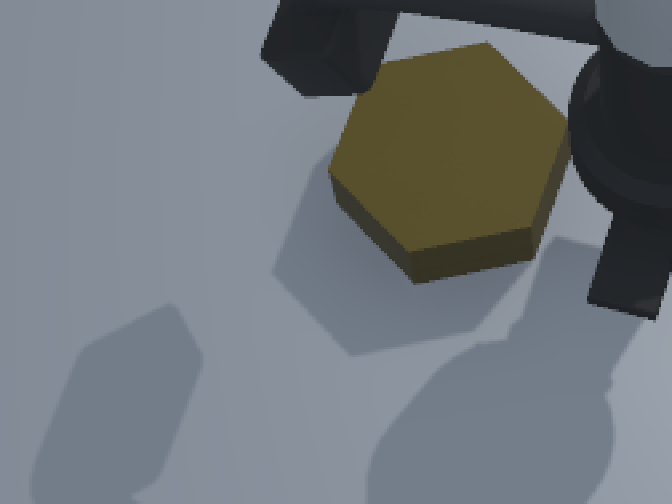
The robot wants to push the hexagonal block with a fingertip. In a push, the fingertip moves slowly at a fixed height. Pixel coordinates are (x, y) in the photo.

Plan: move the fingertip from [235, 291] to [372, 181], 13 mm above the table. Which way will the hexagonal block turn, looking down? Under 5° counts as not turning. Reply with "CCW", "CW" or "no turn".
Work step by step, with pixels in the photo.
In the photo, it goes mostly right.
The center of mass is at [451, 162].
The push's line passes above the center of mass.
Pushing right, above the center of mass, turns it clockwise.
Answer: CW
